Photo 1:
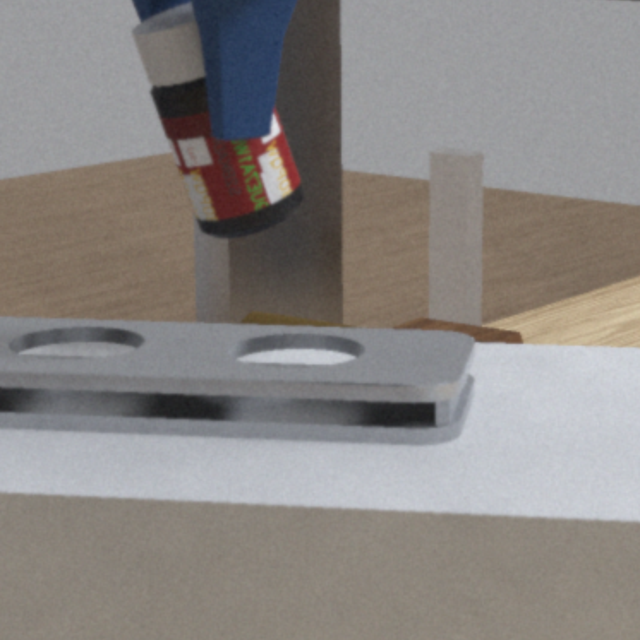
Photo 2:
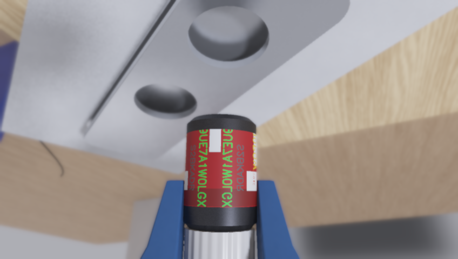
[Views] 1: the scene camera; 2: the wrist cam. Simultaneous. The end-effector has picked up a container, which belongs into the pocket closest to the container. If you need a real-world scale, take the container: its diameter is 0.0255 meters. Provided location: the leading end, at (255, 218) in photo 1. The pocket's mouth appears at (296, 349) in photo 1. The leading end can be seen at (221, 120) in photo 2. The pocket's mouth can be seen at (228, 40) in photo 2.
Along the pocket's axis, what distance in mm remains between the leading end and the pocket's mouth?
32 mm
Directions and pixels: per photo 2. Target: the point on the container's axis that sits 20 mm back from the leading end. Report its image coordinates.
(220, 175)
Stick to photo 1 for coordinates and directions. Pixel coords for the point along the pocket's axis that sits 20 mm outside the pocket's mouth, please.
(295, 266)
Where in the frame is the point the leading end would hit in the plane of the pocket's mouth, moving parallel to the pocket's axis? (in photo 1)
(257, 351)
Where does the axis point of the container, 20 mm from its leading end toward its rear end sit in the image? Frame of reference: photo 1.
(227, 138)
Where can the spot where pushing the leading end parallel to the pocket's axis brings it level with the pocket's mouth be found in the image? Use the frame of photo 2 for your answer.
(222, 56)
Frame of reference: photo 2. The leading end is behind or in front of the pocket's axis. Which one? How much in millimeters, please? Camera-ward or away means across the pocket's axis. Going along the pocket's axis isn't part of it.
9 mm behind
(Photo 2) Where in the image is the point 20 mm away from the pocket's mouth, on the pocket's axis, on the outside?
(228, 80)
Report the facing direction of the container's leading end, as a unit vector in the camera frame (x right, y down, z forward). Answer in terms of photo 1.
[0.30, 0.88, 0.38]
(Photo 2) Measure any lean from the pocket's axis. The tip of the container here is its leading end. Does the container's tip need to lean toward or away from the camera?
It needs to lean away from the camera.
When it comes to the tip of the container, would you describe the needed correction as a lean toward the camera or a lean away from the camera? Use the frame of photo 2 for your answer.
Away
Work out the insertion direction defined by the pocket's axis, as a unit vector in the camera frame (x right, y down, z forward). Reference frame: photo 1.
[0.00, 0.97, 0.26]
